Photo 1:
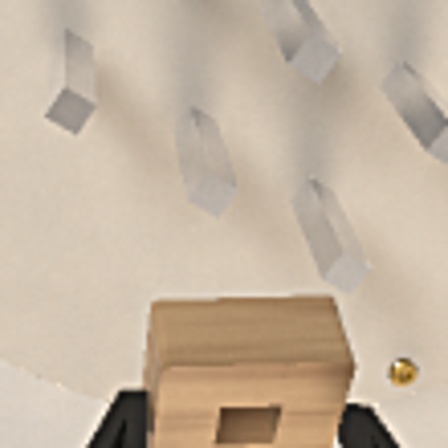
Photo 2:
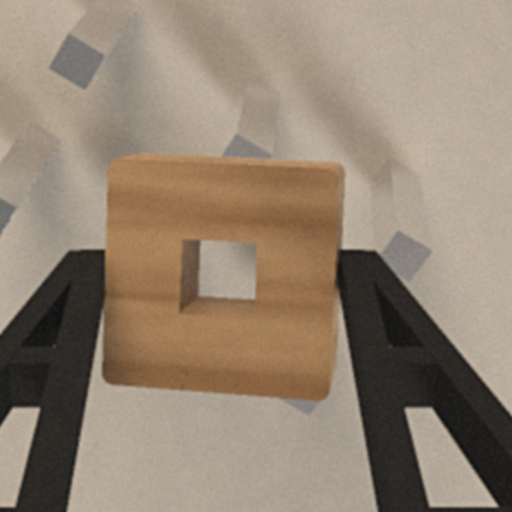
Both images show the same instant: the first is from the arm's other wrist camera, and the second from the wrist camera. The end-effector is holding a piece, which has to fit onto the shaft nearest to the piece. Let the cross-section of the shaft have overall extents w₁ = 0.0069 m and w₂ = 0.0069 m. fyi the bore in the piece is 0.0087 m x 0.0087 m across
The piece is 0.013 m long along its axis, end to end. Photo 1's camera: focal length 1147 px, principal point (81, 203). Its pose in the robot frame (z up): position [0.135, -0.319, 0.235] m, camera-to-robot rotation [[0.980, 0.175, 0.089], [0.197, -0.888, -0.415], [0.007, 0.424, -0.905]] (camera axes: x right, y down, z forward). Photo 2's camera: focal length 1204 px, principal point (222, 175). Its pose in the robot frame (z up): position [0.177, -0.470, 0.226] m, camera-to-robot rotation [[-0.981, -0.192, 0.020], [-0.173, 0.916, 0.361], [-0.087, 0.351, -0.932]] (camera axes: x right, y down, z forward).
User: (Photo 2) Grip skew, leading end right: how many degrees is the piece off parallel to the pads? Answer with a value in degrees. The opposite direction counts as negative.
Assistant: 9

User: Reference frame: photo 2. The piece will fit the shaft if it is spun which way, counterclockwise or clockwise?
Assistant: clockwise

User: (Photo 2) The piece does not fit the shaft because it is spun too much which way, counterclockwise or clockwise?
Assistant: counterclockwise

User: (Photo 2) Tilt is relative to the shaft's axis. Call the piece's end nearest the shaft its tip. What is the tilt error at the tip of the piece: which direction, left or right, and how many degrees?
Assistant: Right, 7°

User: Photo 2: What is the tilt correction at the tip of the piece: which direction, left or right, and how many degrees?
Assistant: Left, 7°

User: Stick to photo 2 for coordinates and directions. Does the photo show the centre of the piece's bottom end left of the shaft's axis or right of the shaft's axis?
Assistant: right

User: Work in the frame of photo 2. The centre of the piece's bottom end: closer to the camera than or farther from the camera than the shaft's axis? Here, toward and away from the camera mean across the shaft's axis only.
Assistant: closer

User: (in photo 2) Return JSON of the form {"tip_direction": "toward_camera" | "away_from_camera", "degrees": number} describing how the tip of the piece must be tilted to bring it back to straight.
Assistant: {"tip_direction": "toward_camera", "degrees": 16}

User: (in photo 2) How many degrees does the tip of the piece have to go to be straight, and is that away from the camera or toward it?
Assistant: 16°, toward the camera
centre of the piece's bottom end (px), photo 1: (232, 357)
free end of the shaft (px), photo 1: (213, 195)
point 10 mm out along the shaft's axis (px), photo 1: (219, 218)
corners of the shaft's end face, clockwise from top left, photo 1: (209, 172), (239, 190), (218, 218), (187, 200)
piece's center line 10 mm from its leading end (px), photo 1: (244, 411)
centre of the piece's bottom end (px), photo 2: (234, 263)
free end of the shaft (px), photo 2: (243, 160)
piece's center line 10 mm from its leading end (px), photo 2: (221, 275)
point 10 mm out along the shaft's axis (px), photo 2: (238, 182)
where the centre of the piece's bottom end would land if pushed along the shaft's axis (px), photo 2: (257, 137)
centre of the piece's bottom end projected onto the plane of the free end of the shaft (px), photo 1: (199, 215)

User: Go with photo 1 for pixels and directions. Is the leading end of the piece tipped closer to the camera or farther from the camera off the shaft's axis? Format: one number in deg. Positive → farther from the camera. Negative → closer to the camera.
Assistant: -17

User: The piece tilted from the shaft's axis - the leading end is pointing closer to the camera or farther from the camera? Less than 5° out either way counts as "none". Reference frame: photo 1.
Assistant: closer

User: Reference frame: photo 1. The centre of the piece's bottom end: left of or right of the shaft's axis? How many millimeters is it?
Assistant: 3.4 mm left

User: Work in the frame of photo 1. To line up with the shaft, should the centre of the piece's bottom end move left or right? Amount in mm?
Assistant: 3.4 mm right
